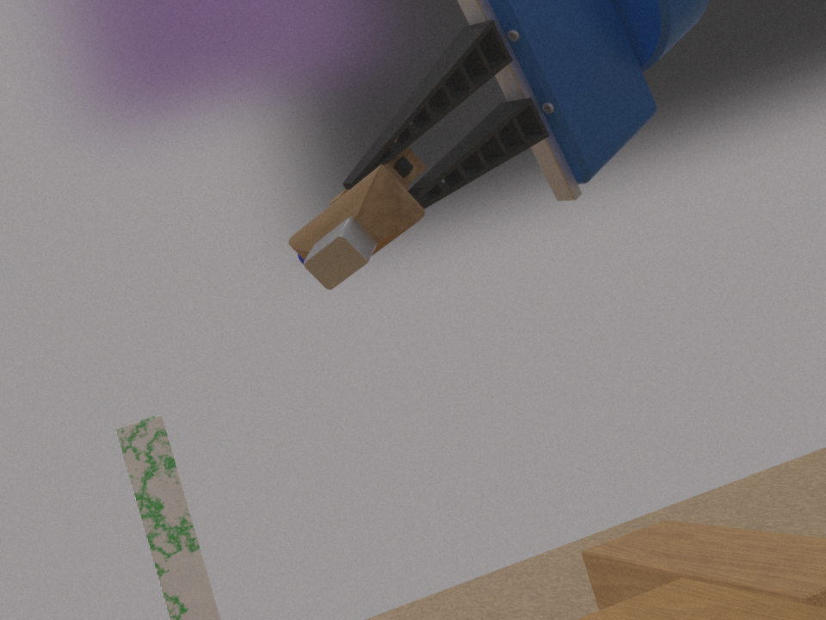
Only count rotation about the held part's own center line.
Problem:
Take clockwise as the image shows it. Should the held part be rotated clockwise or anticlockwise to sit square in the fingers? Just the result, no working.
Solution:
Clockwise
